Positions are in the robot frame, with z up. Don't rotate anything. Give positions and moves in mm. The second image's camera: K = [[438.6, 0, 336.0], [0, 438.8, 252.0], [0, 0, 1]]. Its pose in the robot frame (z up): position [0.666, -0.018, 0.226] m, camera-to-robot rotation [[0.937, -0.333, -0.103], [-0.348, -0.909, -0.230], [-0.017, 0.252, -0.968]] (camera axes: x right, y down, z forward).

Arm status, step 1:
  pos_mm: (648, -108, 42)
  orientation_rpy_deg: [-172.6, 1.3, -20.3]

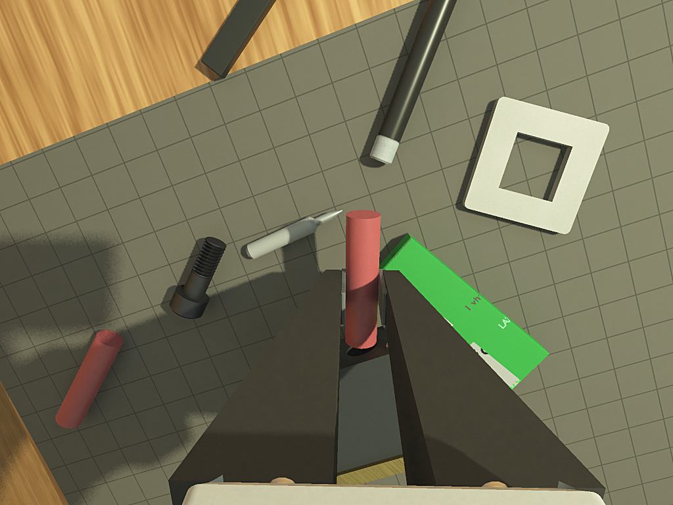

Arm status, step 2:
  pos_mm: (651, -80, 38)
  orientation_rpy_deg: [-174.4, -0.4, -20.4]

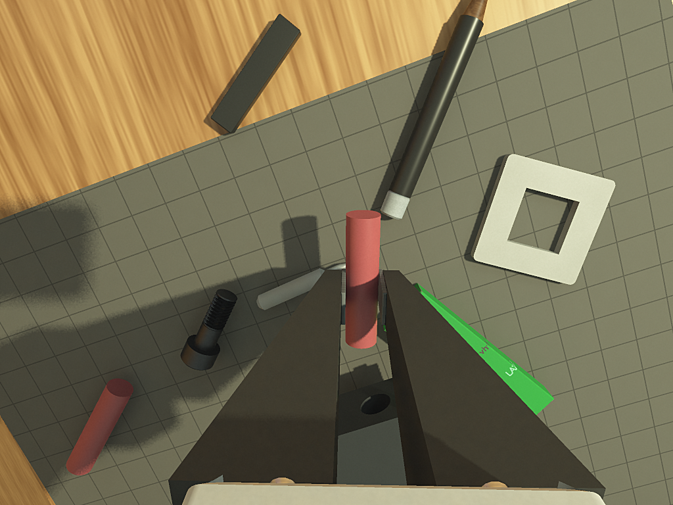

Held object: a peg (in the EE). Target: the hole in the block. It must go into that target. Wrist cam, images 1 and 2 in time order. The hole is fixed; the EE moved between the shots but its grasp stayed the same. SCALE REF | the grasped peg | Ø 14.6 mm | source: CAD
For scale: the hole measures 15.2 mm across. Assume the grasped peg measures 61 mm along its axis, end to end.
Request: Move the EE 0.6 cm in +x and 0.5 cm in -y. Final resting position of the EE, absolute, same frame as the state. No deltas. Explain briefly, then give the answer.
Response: Now at (651, -80, 38)
Move by (6, -5, 0)
x: 651 + 6 = 657
y: -80 - 5 = -85
z: 38 + 0 = 38
Answer: (657, -85, 38)
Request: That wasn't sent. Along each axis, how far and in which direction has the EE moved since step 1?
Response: (3, 28, -4)
